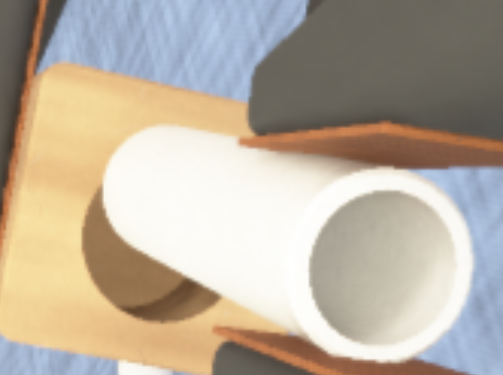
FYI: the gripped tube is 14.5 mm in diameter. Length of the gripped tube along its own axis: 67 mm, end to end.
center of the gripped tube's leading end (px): [167, 190]
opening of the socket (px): [164, 239]
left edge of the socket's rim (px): [81, 240]
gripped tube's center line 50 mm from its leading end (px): [309, 242]
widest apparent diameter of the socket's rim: 168 px
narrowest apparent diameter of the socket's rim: 164 px
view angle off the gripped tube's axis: 14 degrees
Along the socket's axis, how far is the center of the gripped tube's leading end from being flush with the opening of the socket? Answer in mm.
Hard to tell from nearly end-on: probably 0 to 13 mm. A side view would help.
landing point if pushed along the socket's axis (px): [165, 190]
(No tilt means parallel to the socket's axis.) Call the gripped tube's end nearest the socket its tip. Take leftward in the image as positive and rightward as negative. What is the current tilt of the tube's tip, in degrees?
2°
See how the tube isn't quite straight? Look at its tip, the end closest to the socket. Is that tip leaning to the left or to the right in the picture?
Left
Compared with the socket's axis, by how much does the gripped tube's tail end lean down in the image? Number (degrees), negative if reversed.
5
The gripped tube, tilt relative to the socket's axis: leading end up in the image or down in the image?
up
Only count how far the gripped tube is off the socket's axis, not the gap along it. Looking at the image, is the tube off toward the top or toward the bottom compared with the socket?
It's off toward the top of the image.
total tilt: 5 degrees
